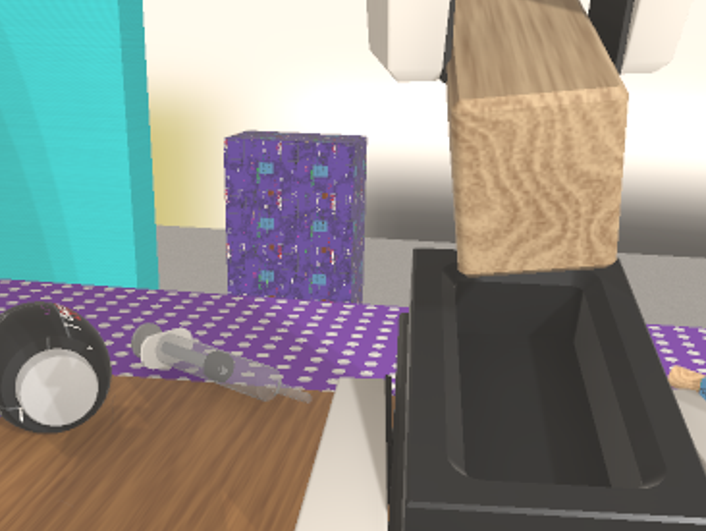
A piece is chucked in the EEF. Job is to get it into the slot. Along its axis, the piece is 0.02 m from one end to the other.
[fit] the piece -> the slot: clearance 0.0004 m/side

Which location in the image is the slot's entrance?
(535, 353)
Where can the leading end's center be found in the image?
(520, 190)
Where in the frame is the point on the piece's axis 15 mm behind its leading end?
(519, 74)
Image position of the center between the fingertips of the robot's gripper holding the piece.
(518, 68)
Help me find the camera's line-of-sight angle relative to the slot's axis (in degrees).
58.3°
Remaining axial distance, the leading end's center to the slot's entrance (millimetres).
13 mm
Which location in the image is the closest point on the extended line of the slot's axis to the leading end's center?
(551, 255)
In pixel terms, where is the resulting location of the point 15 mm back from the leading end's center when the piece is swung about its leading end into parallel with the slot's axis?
(535, 71)
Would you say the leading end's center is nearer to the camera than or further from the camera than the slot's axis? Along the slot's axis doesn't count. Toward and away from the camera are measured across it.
Further
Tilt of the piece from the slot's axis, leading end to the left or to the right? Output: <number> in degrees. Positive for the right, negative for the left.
6.8
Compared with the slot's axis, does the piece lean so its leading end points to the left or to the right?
Right
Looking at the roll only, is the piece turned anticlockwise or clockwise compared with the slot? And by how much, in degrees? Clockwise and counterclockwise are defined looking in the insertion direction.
Anticlockwise, 0.4°
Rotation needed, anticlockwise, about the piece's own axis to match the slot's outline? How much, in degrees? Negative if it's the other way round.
-0.4
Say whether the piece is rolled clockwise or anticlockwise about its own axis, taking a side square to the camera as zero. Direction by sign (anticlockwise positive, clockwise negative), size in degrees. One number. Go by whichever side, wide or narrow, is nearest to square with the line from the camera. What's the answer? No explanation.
5.2
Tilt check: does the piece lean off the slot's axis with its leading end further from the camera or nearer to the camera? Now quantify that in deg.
Further, 4.9°
